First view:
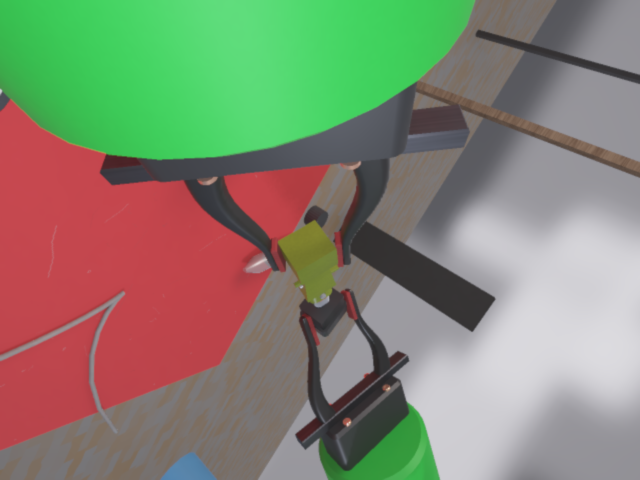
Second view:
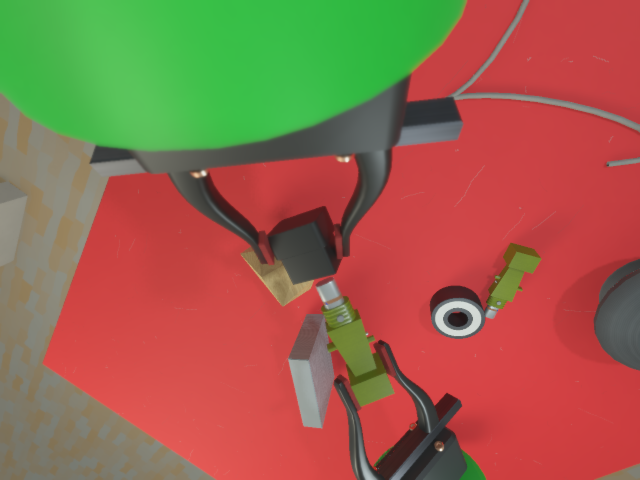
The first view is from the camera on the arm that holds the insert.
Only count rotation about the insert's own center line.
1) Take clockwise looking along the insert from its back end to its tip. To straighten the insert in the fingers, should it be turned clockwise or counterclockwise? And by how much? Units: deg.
clockwise, 29°

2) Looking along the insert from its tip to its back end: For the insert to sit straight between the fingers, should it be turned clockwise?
no
